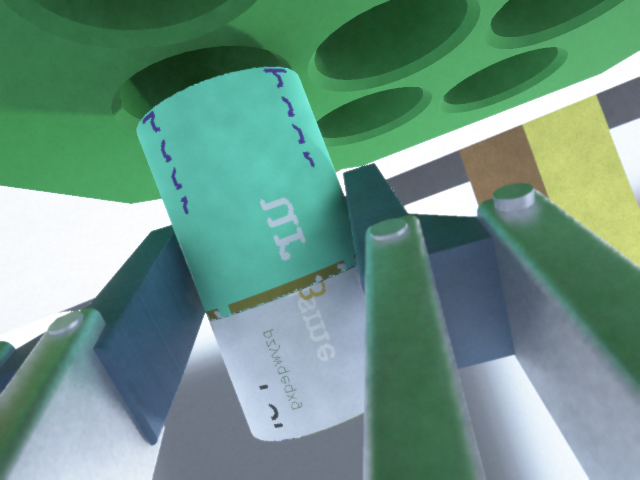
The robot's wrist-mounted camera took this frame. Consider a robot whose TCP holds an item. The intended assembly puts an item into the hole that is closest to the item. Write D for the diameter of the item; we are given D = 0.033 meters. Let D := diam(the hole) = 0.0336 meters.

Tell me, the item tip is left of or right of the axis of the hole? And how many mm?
right, 2.2 mm

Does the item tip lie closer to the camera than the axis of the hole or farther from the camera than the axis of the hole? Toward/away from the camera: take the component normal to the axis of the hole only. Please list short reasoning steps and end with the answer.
Tip at [219, 106], hole at [205, 97]
Gap along the axis ≈ 5.5 mm
Pushed straight in, it lands at [212, 81]
Its miss has a component of 14.3 px closer to the camera
Scale that way ≈ 2.28 px/mm
Offset = 14.3 / 2.28 = 6.3 mm
So: closer

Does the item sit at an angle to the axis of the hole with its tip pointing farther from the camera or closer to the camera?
closer

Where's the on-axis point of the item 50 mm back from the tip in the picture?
[311, 345]

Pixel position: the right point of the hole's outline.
[283, 78]

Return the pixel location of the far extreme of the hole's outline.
[215, 127]

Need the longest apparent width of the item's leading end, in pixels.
171 px

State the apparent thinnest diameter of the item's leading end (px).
54 px

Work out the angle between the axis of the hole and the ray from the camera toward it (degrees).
65°

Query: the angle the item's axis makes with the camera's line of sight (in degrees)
73°

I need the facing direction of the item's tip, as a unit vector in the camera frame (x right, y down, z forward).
[-0.36, -0.93, 0.00]

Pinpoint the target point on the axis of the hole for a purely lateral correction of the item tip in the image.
[212, 121]

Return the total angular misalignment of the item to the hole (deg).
8°
